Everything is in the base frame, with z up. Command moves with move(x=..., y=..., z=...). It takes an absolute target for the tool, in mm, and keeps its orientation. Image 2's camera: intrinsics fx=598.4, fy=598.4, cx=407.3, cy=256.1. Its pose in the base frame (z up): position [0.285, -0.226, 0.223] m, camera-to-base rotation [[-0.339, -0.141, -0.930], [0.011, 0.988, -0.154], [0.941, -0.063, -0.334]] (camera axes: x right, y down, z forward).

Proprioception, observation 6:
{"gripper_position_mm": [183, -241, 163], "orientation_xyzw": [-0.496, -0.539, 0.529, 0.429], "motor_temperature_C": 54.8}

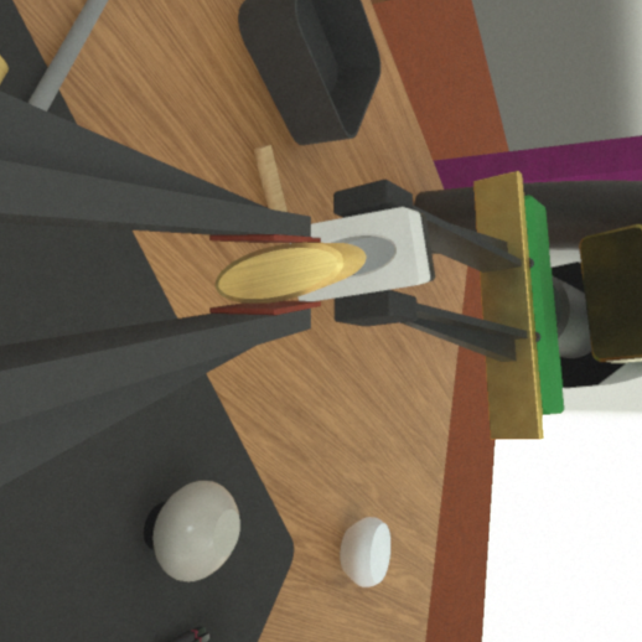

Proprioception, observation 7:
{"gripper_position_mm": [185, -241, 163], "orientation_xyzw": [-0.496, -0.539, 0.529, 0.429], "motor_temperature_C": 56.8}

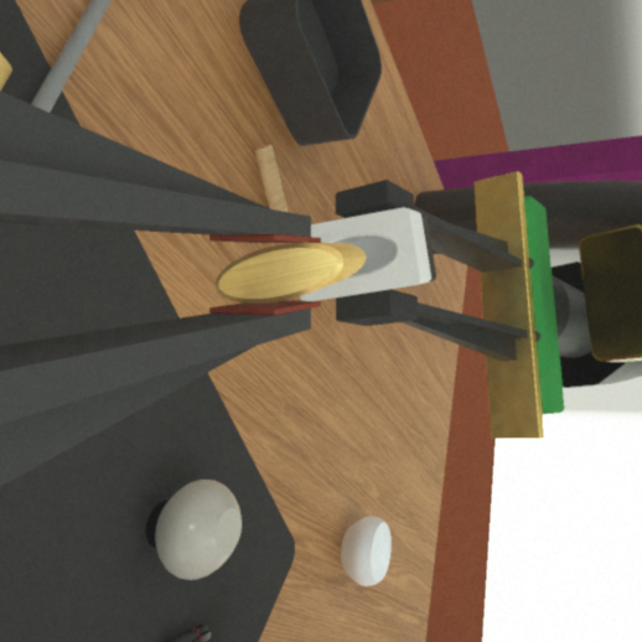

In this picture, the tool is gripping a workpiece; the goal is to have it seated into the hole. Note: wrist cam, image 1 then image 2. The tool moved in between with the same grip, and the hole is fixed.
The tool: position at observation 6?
[183, -241, 163]

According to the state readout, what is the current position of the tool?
[185, -241, 163]
